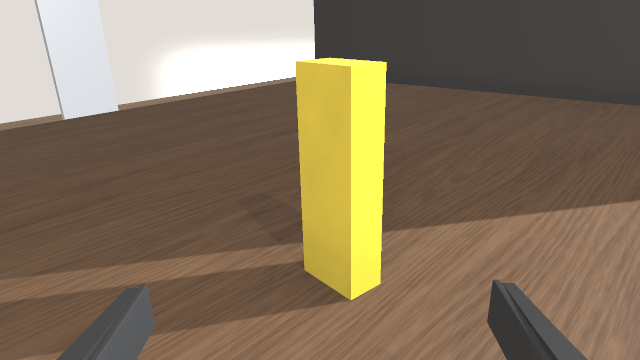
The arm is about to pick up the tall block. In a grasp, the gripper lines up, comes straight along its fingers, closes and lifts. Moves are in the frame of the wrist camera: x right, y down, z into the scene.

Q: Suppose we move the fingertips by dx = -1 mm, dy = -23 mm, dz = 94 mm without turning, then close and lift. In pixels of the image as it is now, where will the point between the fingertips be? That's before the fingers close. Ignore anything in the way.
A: [318, 197]

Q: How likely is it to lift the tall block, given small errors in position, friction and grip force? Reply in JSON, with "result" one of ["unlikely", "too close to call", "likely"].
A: {"result": "likely"}

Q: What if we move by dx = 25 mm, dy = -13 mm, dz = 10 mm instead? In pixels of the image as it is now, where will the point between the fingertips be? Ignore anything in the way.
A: [407, 246]

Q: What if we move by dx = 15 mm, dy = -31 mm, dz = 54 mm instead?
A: [359, 181]

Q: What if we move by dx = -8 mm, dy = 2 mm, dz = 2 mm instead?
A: [289, 307]

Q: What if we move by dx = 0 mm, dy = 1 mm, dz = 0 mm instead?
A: [319, 306]
